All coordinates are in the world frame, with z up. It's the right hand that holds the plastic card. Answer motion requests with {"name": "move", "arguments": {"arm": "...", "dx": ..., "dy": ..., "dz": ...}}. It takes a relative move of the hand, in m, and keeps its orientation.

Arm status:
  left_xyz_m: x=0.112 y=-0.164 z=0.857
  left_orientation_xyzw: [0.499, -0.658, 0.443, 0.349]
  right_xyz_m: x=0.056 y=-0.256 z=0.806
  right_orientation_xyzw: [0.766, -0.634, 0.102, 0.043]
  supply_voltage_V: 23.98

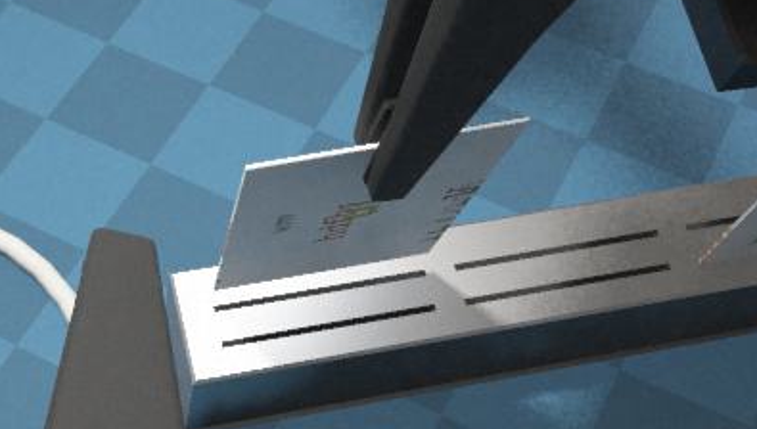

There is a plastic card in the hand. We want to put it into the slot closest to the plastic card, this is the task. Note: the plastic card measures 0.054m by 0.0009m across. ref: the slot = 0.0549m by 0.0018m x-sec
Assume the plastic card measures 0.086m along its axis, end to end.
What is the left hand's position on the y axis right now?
-0.164
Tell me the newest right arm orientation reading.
[0.766, -0.634, 0.102, 0.043]
